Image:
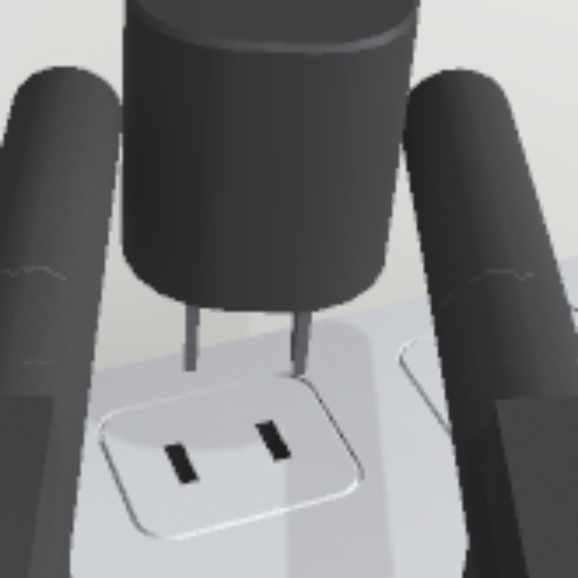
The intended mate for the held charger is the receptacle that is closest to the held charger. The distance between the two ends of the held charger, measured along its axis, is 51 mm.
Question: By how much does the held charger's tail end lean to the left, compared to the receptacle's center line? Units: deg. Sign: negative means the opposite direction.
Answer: -2
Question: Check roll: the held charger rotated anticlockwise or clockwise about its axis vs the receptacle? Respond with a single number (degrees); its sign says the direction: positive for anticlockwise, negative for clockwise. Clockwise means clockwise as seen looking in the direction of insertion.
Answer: -20
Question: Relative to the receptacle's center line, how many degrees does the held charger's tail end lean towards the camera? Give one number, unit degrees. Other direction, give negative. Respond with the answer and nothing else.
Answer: +1
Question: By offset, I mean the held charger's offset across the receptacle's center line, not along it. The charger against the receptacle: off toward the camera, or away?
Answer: toward the camera
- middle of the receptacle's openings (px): (227, 452)
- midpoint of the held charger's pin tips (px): (244, 357)
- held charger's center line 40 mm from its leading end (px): (266, 69)
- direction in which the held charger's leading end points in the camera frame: [-0.03, 0.87, 0.49]
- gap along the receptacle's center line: 20.3 mm
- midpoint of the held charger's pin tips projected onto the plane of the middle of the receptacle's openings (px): (240, 474)
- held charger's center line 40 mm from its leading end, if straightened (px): (252, 66)
